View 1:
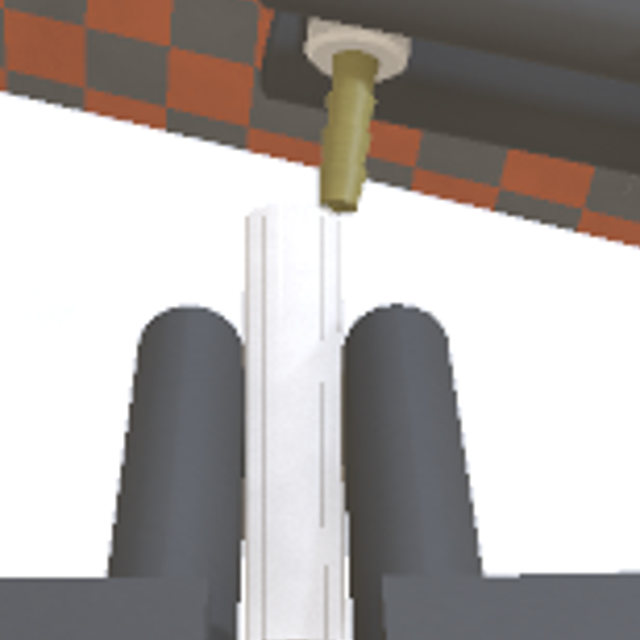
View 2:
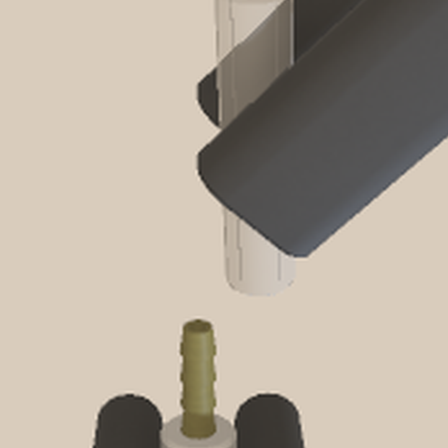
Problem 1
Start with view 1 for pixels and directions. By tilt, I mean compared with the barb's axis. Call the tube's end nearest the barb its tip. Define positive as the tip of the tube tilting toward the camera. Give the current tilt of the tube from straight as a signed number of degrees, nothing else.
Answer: 2
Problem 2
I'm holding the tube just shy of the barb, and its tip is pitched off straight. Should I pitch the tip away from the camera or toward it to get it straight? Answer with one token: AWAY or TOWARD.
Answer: AWAY
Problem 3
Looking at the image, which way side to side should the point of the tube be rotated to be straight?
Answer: Right
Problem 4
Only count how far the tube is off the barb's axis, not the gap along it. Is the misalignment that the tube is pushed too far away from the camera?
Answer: No
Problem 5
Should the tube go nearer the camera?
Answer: No
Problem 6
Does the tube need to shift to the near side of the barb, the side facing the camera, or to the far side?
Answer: far
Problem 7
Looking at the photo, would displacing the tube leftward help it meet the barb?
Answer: No
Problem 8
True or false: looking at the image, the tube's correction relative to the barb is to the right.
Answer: True
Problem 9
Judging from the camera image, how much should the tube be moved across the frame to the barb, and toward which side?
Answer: 3.6 mm toward the right
